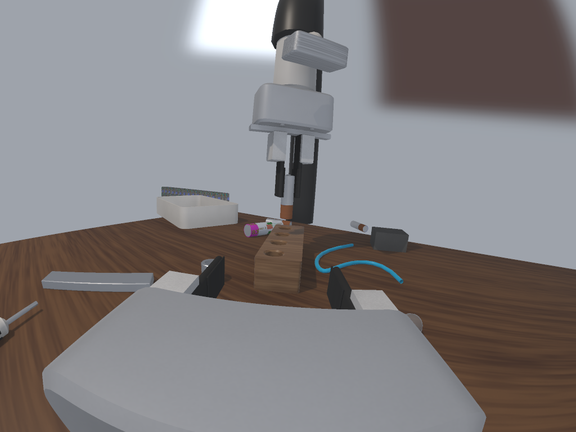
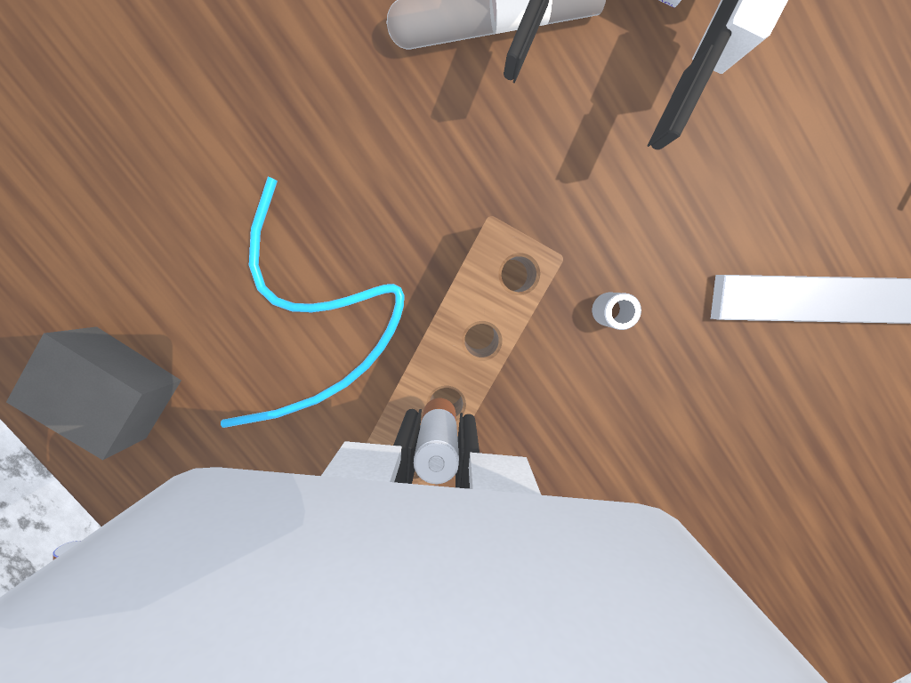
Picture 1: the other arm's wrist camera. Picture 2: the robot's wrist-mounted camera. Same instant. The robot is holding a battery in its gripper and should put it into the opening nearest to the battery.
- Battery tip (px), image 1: [286, 218]
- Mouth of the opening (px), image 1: [282, 234]
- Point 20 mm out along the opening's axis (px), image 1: [283, 217]
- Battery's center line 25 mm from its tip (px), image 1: [287, 197]
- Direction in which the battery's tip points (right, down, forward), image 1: [-0.06, 0.98, 0.21]
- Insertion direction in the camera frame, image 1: [-0.06, 0.98, 0.18]
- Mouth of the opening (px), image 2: [446, 404]
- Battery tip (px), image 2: [439, 413]
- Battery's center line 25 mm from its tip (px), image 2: [438, 433]
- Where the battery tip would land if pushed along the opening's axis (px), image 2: [441, 399]
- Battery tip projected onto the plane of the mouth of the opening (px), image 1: [284, 234]
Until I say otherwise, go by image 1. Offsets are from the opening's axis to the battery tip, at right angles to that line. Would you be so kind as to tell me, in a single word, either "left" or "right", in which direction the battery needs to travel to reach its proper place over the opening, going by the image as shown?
left
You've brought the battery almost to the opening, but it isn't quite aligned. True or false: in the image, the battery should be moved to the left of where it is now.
True
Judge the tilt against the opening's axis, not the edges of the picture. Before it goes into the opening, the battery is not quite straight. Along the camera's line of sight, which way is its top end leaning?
Toward the camera
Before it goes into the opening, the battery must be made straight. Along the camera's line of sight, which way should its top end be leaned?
Away from the camera
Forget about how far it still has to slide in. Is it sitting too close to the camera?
Yes
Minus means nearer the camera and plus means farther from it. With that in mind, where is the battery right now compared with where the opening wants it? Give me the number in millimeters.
-1.3 mm
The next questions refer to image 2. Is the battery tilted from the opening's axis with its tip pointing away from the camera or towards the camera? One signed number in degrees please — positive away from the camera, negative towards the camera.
2
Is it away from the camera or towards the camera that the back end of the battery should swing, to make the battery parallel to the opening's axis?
Away
